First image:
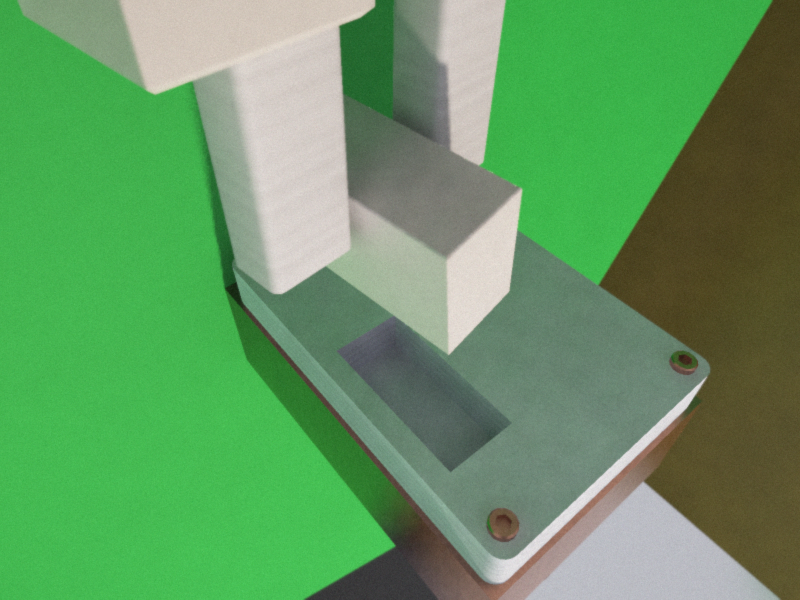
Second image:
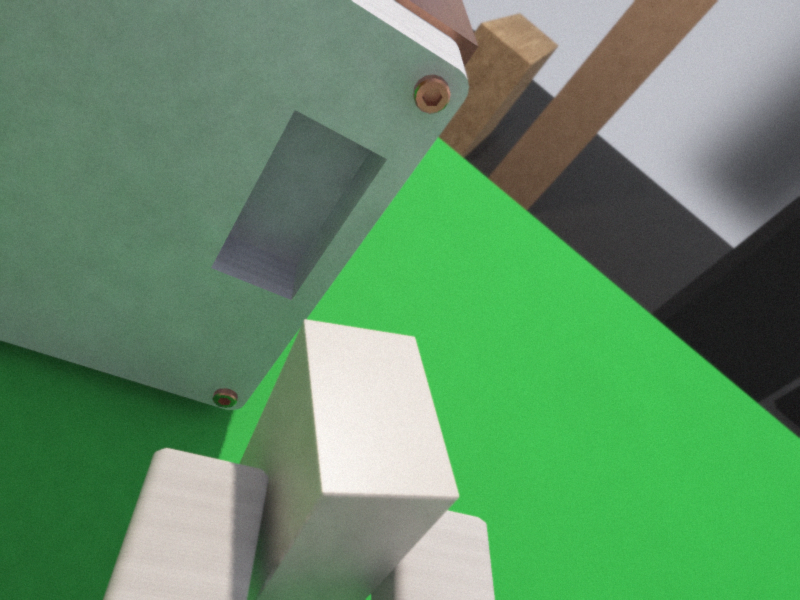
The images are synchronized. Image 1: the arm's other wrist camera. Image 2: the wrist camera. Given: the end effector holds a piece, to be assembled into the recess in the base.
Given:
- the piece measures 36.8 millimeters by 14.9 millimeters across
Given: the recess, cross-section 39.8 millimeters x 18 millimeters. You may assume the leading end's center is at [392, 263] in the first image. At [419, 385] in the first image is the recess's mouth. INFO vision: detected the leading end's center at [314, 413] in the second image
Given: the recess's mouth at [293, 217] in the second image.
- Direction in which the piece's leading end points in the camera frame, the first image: [0.08, 0.57, 0.82]
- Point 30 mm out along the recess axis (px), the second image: [274, 331]
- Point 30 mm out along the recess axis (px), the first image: [424, 294]
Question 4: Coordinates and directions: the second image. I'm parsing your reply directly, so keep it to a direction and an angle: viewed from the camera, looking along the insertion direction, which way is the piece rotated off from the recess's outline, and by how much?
counterclockwise 8°
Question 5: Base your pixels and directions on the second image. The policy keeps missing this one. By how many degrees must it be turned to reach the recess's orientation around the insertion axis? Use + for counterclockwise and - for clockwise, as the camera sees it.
-8°
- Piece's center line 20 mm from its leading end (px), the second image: [329, 551]
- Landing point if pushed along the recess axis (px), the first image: [393, 404]
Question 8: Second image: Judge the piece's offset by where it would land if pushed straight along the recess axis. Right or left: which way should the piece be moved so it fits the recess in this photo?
left
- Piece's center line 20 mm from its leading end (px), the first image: [379, 174]
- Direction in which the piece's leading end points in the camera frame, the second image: [-0.19, -0.70, 0.69]
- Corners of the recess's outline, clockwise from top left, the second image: [294, 109], [387, 159], [291, 300], [210, 267]
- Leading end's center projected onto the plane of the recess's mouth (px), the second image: [329, 233]
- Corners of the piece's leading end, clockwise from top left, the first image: [286, 238], [346, 189], [509, 292], [448, 355]
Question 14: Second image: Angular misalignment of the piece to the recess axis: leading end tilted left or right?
Left
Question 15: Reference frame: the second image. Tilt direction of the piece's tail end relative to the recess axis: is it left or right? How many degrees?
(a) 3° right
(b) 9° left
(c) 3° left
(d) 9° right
d
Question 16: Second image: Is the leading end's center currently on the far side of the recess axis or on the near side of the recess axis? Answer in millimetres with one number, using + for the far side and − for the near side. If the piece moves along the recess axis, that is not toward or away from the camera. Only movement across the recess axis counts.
2.5
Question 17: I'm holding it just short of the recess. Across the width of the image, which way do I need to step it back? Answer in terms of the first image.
To the right.
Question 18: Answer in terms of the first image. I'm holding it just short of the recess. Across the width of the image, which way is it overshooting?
To the left.
